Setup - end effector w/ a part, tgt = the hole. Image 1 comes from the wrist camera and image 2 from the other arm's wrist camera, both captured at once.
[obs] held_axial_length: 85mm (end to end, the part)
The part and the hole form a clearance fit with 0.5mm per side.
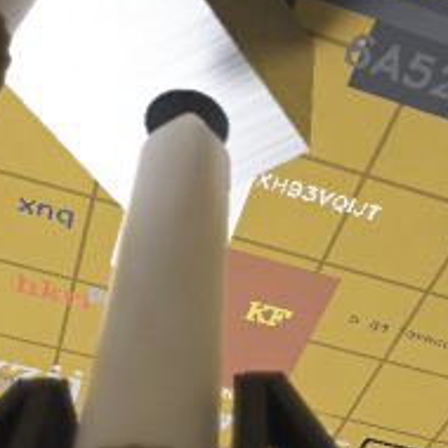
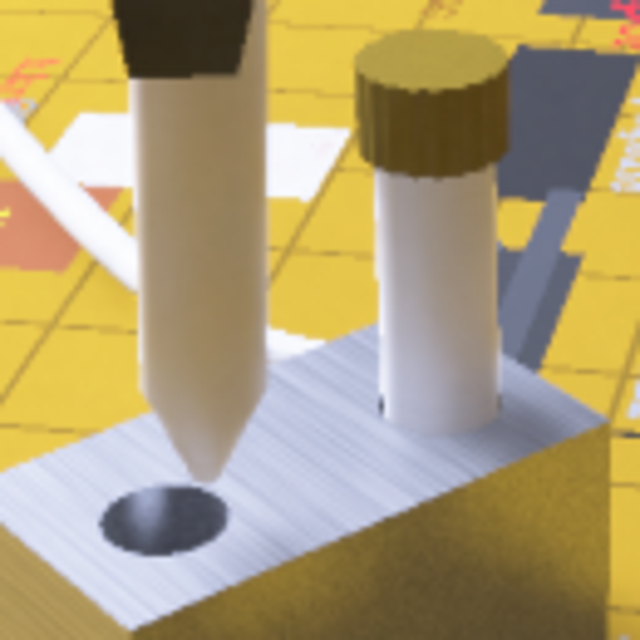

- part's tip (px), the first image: (190,122)
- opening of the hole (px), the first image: (186,125)
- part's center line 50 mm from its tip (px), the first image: (163,332)
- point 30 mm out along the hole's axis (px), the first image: (158,234)
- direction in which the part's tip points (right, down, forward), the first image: [-0.05, -0.61, 0.79]
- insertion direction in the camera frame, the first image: [0.03, -0.65, 0.76]
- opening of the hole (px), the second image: (164,519)
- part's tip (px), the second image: (205,474)
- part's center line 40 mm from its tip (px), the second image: (200,177)
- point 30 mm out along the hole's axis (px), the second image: (143,296)
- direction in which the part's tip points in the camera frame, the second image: [-0.03, 0.75, 0.66]
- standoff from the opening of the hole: 7.0 mm
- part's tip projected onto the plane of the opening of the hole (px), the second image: (210,525)
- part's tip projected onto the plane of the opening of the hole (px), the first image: (195,100)

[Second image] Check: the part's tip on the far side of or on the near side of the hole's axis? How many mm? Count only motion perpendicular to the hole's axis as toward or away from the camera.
near side, 2.1 mm

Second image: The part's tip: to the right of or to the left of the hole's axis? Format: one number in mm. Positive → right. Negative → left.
+5.3

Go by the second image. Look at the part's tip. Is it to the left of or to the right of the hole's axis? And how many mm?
right, 5.3 mm

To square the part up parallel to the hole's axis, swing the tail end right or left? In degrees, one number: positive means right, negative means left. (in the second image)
-3

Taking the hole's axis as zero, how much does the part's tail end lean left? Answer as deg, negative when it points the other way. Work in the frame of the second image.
-3

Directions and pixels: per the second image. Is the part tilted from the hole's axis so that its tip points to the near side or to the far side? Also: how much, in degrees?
far side, 5°

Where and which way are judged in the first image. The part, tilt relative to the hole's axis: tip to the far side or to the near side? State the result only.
far side

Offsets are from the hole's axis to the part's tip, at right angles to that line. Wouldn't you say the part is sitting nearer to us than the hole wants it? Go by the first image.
Yes

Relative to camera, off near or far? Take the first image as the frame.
Near
